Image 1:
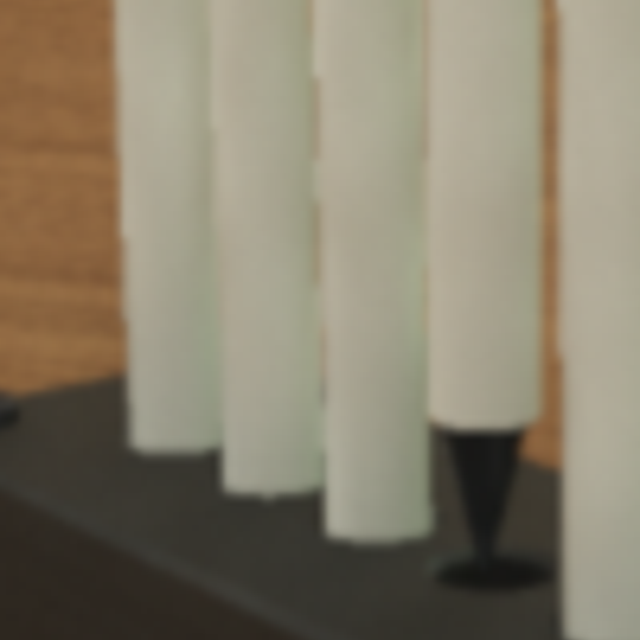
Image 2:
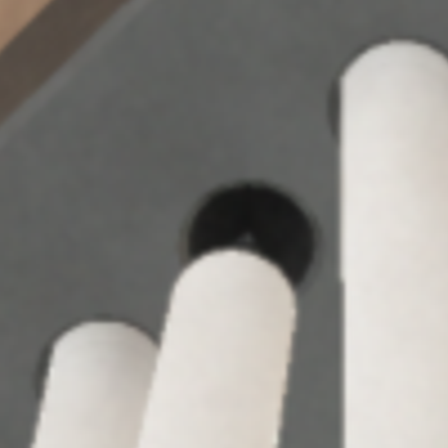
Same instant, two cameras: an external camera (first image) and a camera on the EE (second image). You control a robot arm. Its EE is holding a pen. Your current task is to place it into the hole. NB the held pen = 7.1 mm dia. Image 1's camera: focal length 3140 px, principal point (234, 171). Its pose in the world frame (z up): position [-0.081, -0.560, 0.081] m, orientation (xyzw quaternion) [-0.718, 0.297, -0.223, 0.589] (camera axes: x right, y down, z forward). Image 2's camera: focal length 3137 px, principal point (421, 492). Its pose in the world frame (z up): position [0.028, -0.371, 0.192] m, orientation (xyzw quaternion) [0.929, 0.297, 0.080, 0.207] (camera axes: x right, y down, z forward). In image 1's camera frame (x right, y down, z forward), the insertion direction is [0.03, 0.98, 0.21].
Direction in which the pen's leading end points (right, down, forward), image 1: [0.02, 0.97, 0.25]
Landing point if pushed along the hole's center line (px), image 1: (484, 569)
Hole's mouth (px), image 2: (251, 248)
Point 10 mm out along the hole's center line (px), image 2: (247, 310)
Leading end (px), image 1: (484, 567)
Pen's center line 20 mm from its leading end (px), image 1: (483, 269)
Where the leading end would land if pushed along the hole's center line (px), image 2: (246, 239)
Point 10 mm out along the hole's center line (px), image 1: (491, 419)
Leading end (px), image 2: (246, 240)
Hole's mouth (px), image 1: (494, 568)
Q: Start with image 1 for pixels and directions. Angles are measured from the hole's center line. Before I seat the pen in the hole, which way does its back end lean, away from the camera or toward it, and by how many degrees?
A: Toward the camera, by 3 degrees.
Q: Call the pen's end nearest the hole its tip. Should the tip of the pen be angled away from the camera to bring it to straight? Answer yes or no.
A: no
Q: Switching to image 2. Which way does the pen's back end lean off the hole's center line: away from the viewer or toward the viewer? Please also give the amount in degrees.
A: Away, 1°
